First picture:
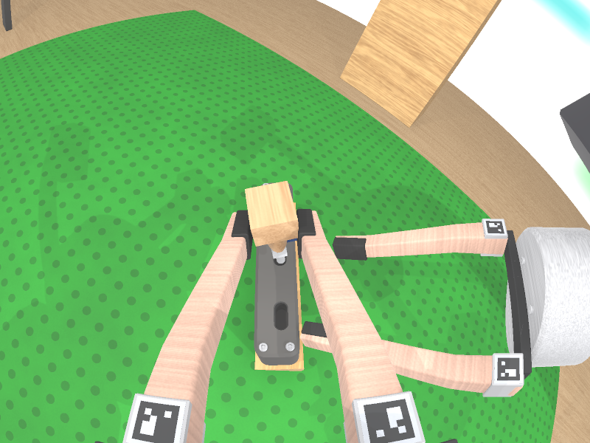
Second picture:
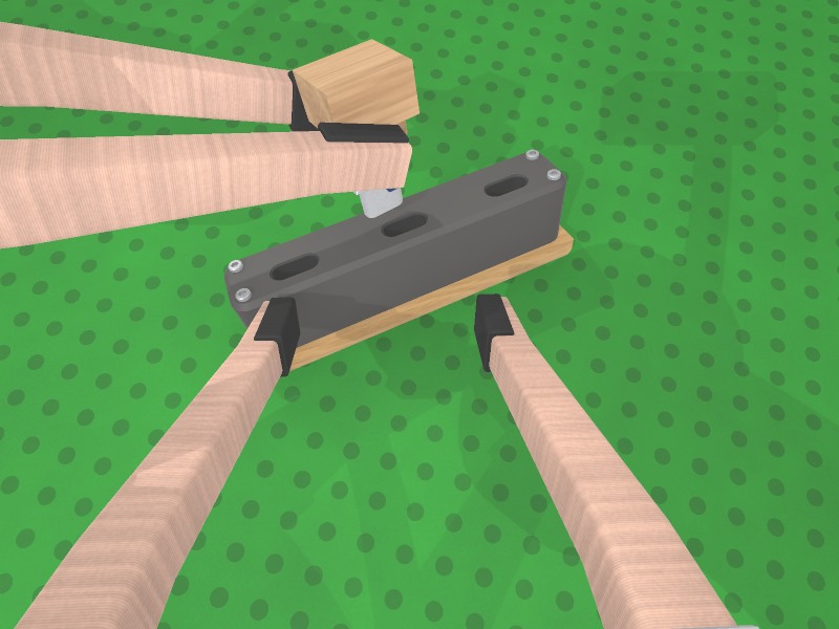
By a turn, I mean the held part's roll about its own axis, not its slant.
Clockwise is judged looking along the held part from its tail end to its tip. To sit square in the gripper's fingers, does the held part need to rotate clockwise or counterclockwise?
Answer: clockwise
